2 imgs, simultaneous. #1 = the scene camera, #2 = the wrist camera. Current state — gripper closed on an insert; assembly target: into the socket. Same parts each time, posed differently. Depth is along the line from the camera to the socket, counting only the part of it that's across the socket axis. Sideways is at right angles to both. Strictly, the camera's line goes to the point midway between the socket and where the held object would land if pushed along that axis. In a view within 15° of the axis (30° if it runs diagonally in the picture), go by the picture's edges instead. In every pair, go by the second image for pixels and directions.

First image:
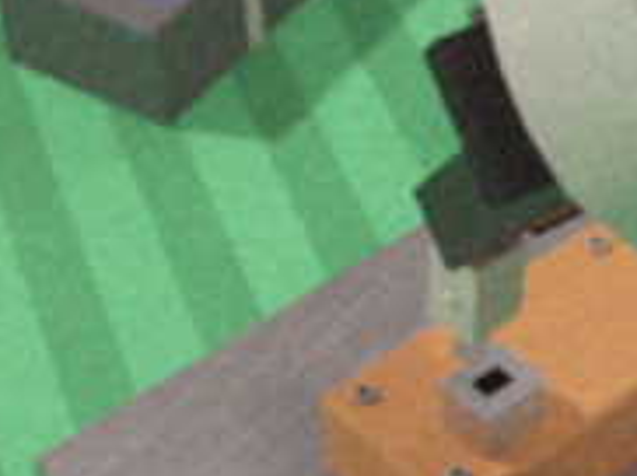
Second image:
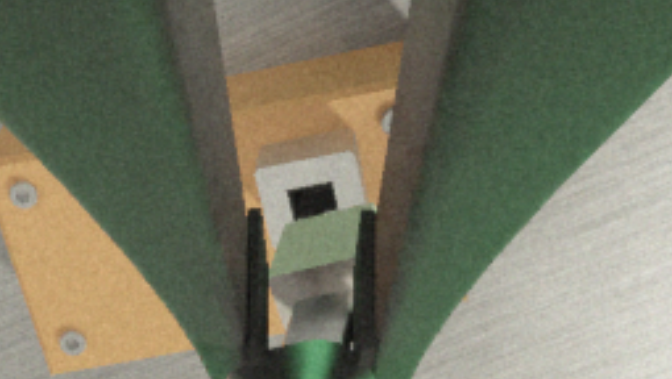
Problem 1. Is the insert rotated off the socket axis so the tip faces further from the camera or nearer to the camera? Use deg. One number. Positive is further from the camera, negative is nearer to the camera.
-2
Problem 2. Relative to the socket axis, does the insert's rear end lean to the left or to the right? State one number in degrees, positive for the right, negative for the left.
-6
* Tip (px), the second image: [347, 219]
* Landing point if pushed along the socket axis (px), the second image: [347, 189]

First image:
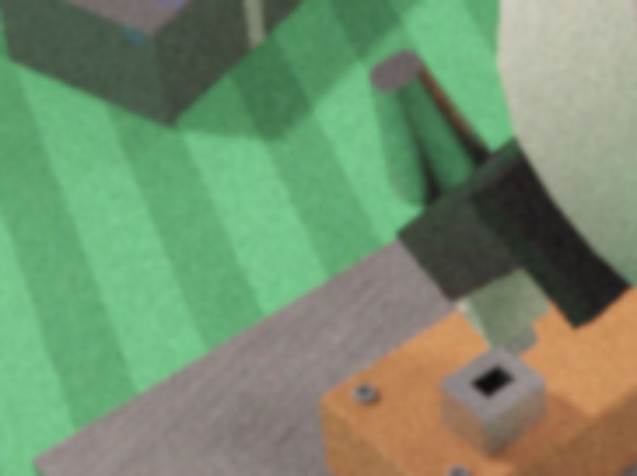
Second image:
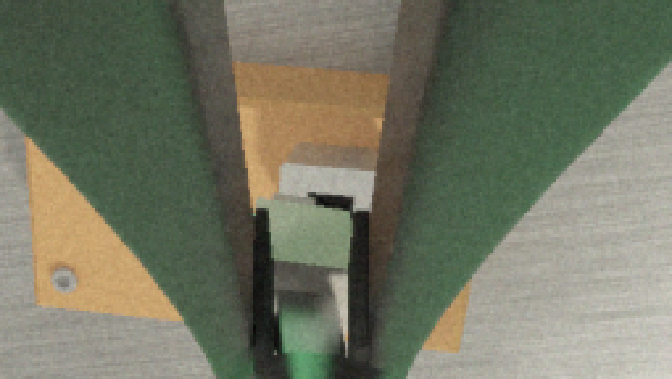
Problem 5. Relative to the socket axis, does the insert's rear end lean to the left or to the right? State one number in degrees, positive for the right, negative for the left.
16
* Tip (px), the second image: [291, 207]
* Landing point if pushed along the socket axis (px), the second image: [304, 185]

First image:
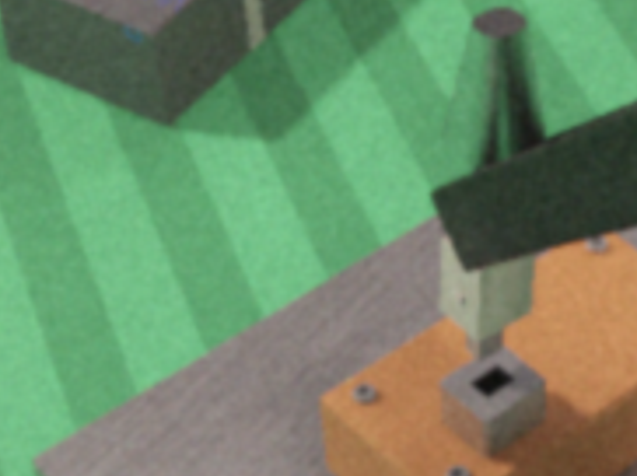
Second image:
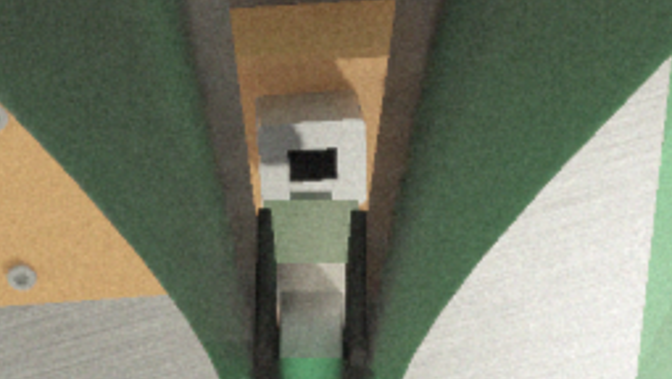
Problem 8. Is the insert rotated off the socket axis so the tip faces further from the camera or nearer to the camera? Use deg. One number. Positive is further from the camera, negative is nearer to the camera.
0
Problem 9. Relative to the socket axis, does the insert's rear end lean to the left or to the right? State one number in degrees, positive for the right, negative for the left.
-4
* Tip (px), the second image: [311, 202]
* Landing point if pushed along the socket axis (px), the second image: [308, 184]

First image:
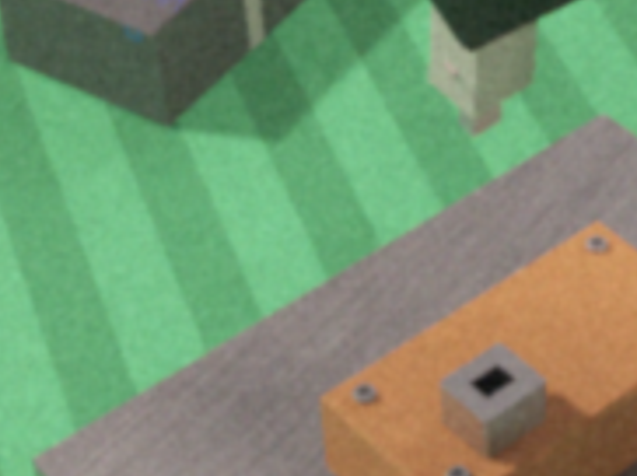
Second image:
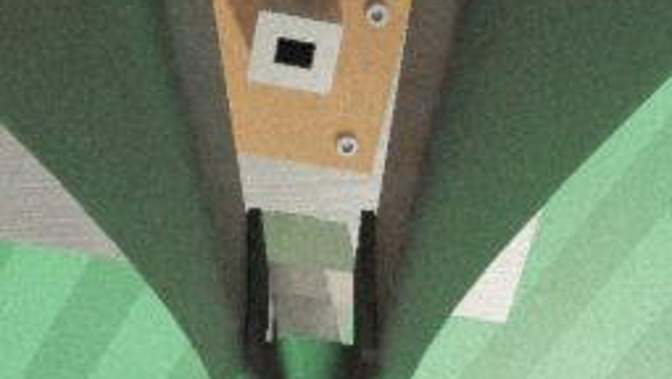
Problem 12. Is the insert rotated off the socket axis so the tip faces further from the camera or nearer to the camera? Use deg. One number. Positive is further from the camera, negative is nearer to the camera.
6
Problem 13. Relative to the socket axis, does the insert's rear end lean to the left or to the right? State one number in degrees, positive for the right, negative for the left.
3
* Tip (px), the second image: [291, 225]
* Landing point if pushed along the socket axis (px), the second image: [296, 60]

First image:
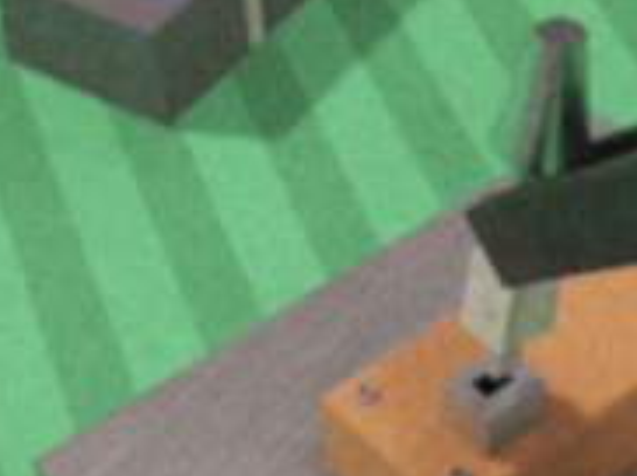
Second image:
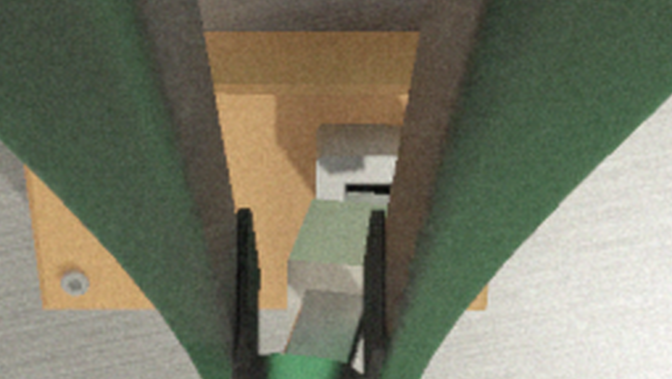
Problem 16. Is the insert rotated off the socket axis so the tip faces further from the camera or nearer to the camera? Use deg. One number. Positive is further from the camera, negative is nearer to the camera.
2
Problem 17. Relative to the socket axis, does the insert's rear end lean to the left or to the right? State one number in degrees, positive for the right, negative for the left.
-10
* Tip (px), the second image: [368, 205]
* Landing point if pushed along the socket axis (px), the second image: [367, 189]
